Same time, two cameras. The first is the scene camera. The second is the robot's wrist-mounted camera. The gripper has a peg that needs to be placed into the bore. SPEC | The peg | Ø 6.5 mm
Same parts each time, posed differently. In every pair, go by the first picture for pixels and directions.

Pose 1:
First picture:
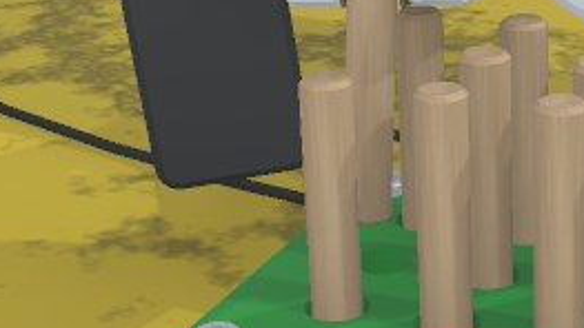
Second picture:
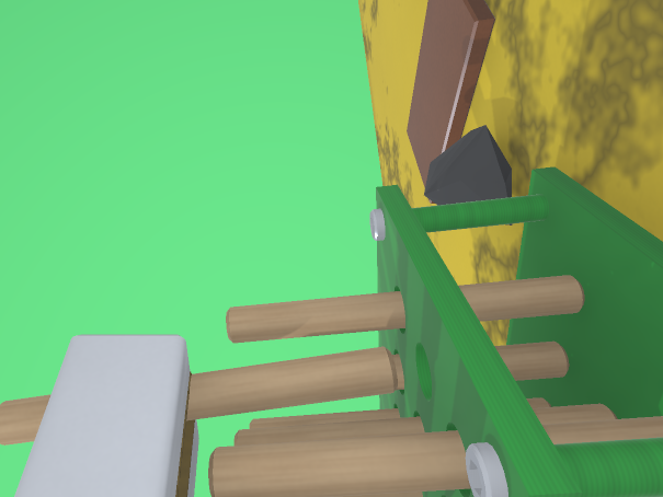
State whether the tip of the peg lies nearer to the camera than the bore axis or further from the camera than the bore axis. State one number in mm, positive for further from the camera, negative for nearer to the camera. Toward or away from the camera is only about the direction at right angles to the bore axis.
3.3
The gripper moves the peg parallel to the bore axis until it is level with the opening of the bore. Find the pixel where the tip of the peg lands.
(368, 251)
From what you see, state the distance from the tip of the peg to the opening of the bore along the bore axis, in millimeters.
4.9 mm

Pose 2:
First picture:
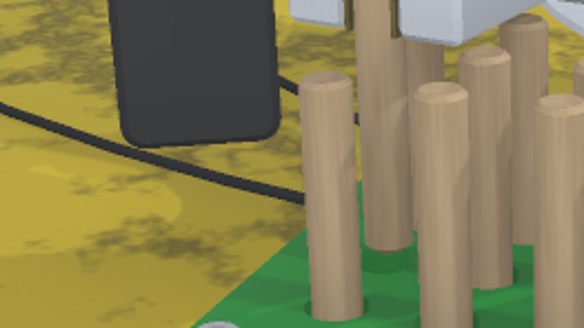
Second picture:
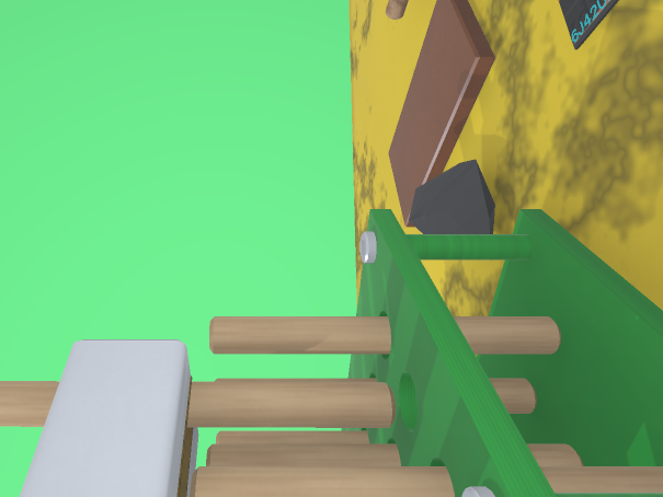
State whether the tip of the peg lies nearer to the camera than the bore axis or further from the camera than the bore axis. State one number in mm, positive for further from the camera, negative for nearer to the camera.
-0.5
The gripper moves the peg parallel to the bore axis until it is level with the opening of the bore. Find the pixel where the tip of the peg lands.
(390, 261)
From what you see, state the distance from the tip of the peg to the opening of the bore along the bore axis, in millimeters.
2.4 mm

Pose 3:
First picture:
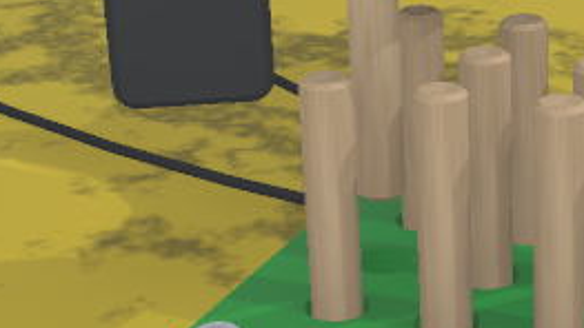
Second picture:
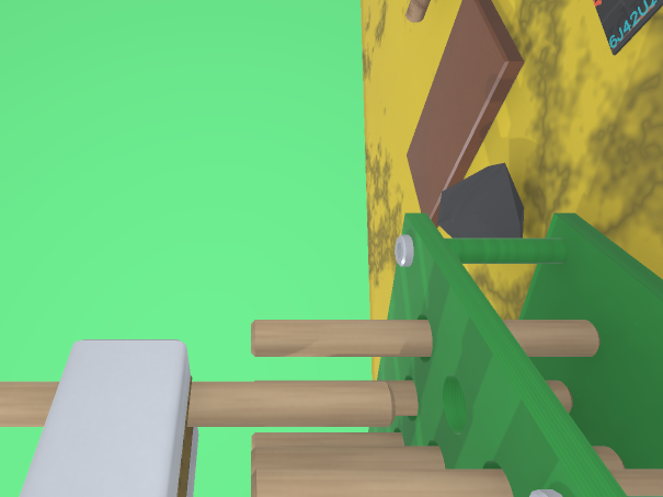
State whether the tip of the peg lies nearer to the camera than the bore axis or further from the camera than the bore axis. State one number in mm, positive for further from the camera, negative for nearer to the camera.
0.0
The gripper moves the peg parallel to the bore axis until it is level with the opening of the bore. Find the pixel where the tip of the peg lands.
(383, 260)
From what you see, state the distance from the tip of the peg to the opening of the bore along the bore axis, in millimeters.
9.5 mm

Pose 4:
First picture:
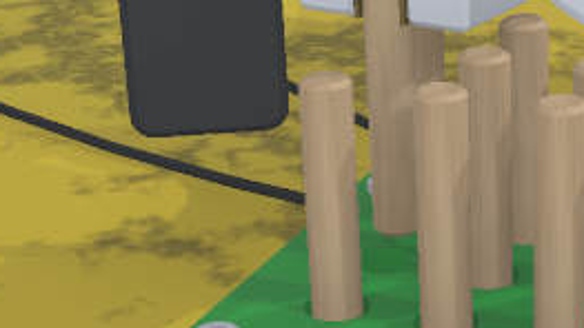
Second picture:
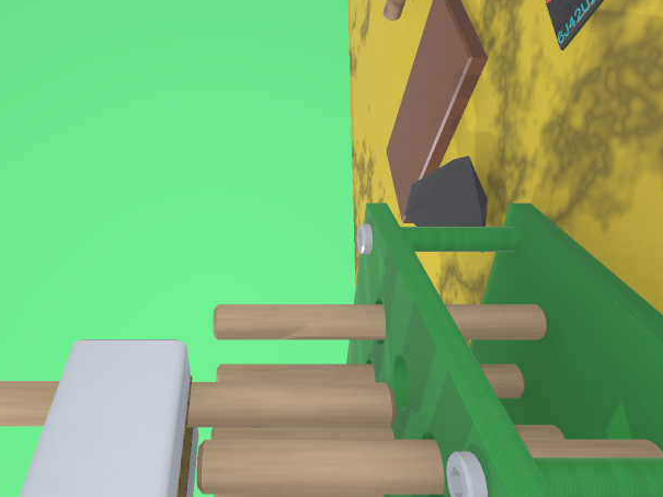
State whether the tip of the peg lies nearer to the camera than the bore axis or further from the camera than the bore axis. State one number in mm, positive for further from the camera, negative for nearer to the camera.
4.1
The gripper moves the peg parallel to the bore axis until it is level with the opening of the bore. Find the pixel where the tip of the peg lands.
(398, 247)
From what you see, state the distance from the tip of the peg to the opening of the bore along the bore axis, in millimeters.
2.7 mm

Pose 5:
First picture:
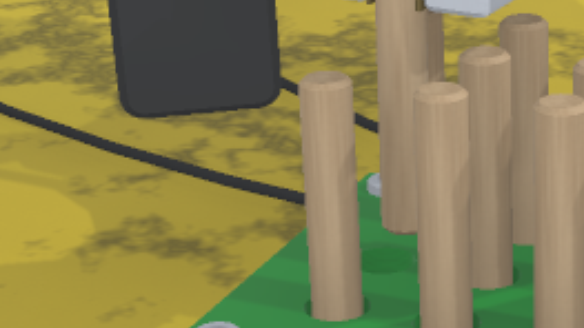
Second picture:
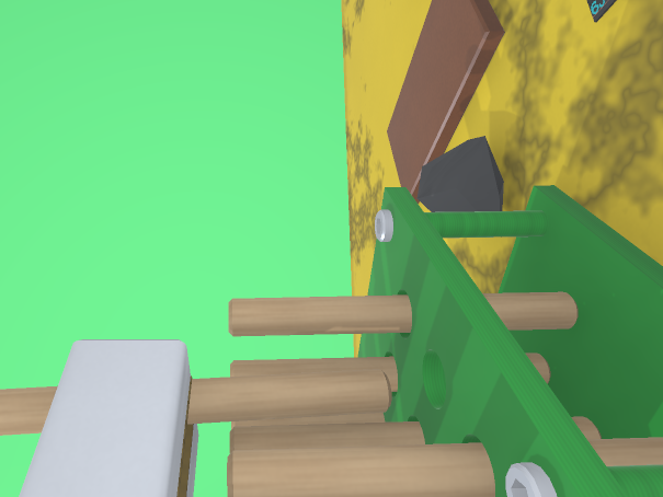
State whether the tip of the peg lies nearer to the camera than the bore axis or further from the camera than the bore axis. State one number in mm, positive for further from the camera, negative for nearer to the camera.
-3.4
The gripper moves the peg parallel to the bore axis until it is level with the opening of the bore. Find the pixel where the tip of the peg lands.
(408, 270)
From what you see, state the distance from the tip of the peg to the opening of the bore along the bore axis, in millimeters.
6.0 mm
